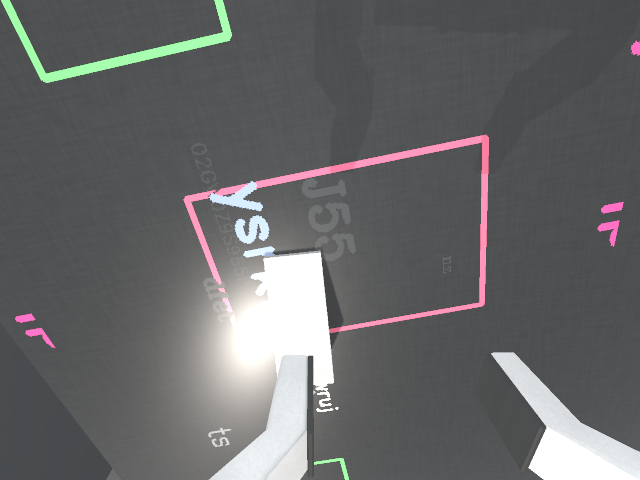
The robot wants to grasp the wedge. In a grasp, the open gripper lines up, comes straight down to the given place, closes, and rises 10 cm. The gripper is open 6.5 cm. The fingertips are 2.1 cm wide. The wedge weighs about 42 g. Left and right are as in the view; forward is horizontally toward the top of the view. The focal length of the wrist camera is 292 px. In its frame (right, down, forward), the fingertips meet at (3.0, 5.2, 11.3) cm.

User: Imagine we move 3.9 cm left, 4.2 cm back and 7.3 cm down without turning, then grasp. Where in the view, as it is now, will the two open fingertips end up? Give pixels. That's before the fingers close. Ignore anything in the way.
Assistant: (255, 334) and (351, 333)

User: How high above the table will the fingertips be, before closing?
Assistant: 0.8 cm

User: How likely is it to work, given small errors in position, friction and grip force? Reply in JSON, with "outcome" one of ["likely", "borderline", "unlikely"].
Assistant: {"outcome": "likely"}

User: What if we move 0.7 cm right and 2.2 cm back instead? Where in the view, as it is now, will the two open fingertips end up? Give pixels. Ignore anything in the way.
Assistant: (330, 414) and (484, 411)

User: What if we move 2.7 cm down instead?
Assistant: (313, 329) and (449, 328)

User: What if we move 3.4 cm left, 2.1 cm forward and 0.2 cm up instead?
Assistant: (216, 337) and (400, 335)

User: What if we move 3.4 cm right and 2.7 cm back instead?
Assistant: (393, 421) and (543, 419)

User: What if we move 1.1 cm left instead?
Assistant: (284, 376) and (451, 373)

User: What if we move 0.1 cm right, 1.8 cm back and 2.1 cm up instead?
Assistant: (316, 463) and (501, 459)
